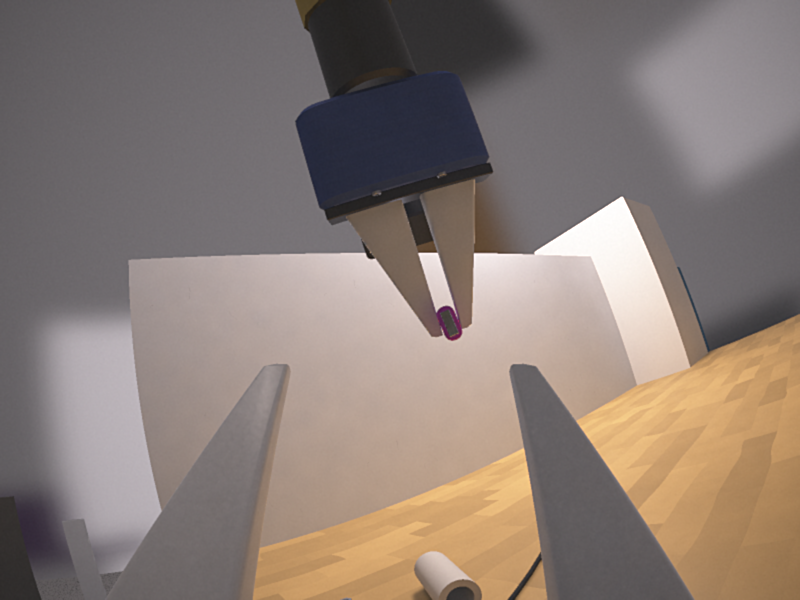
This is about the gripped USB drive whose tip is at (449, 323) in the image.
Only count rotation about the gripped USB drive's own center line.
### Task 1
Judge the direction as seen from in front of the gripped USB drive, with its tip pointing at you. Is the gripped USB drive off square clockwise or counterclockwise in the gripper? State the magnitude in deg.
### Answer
5° counterclockwise
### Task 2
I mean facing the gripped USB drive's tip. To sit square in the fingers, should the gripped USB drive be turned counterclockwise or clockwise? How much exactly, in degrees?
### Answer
5° clockwise
